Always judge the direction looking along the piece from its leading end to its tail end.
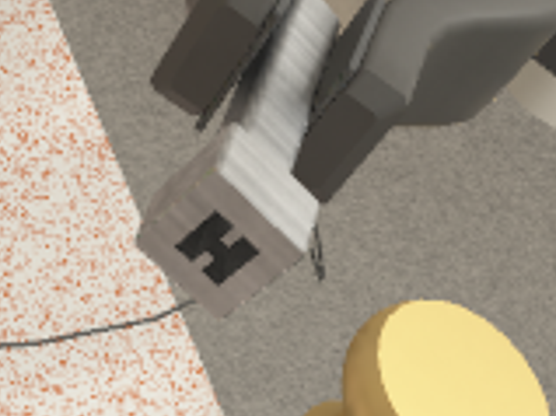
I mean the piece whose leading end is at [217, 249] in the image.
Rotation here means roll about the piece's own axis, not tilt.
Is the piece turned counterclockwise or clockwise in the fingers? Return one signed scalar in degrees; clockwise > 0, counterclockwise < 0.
+11

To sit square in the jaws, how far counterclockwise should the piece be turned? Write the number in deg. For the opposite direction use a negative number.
+11
